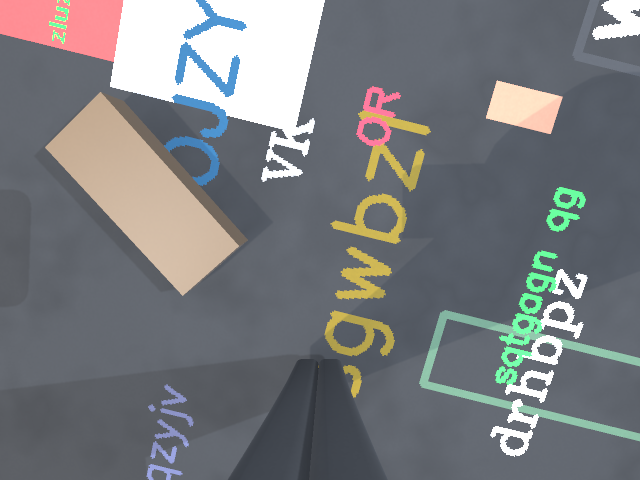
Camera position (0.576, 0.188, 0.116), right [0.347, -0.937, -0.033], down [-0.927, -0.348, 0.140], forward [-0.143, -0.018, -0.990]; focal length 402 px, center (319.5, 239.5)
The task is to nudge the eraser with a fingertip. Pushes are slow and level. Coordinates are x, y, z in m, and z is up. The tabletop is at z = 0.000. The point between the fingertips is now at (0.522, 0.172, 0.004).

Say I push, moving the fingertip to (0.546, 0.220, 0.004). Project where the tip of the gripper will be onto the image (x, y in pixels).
(193, 245)

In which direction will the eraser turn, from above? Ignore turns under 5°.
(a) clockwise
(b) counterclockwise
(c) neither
c
